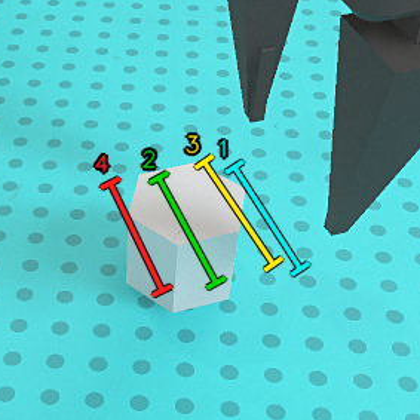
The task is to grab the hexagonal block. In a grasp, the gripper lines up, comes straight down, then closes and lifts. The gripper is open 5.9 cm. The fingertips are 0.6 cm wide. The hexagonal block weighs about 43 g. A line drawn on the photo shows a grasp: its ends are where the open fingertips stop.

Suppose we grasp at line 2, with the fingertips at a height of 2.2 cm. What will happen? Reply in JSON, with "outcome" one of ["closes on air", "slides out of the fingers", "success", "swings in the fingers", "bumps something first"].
{"outcome": "success"}
